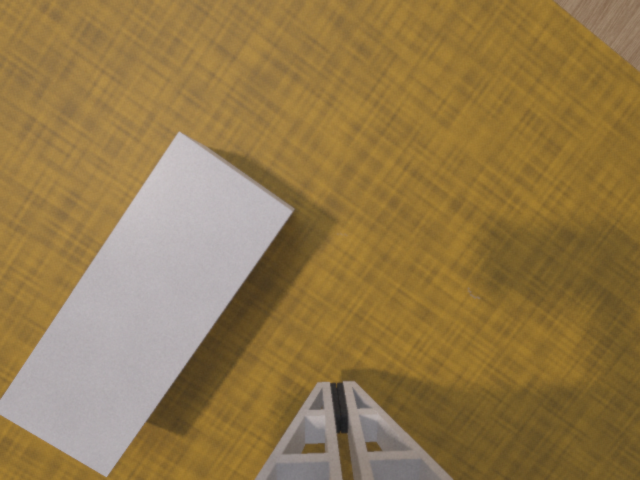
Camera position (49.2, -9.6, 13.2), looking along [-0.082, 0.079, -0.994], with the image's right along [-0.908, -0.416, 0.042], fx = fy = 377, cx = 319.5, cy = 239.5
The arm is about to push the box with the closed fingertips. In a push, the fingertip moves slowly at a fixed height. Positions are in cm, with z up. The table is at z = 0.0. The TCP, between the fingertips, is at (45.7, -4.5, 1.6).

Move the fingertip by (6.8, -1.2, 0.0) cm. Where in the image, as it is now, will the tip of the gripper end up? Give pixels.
(152, 271)

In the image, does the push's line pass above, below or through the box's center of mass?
Above it

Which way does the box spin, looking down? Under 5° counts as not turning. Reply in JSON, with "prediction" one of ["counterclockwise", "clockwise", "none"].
{"prediction": "counterclockwise"}

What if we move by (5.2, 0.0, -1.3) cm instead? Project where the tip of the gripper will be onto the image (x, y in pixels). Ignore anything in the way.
(198, 315)

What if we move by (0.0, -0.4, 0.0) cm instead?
(341, 380)

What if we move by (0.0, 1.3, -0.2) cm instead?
(319, 420)

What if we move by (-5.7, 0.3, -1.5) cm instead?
(465, 433)
